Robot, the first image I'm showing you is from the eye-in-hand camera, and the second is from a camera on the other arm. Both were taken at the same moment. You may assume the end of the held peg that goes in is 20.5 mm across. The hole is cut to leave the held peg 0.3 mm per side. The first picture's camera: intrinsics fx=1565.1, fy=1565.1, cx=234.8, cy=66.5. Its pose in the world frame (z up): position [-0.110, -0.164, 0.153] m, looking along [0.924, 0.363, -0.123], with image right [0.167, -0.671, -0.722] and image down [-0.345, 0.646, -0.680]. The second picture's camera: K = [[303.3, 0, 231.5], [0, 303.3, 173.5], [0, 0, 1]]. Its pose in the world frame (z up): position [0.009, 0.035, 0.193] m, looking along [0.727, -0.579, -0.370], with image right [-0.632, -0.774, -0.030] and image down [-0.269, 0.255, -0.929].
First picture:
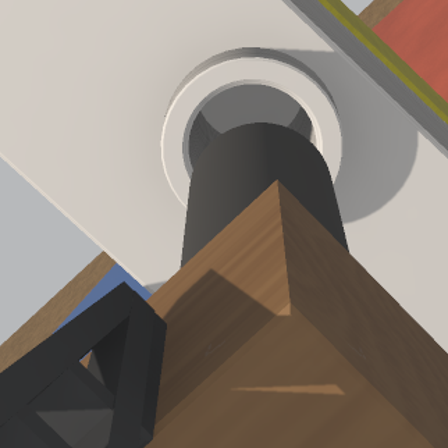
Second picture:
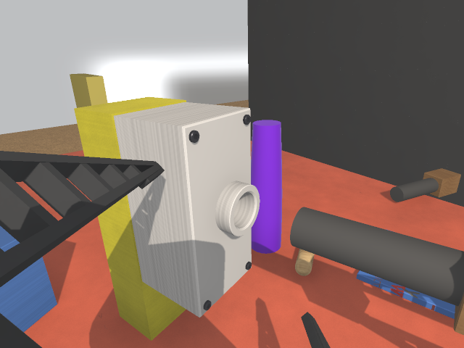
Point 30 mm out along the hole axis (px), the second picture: (295, 226)
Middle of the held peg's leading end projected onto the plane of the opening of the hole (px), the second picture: (247, 209)
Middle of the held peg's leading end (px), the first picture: (261, 192)
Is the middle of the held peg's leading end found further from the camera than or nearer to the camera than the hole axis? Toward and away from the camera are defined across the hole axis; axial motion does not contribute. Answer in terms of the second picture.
Further
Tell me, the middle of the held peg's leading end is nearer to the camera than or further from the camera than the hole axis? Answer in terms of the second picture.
Further
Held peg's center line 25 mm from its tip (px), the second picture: (349, 242)
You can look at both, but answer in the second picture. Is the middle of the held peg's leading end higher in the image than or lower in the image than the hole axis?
Higher
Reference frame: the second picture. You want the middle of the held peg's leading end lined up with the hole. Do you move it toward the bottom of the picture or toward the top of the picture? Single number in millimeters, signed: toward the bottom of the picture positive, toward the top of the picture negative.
0.7
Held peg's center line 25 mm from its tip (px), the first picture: (264, 243)
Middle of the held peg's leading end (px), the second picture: (299, 226)
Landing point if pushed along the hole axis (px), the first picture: (257, 142)
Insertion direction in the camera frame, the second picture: [-0.80, -0.20, 0.56]
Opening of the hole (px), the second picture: (245, 210)
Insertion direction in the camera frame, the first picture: [0.00, -0.18, 0.98]
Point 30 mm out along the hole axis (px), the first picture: (254, 195)
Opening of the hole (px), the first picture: (252, 148)
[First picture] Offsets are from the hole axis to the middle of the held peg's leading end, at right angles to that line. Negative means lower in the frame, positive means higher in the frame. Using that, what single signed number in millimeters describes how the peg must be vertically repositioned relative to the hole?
-0.9 mm
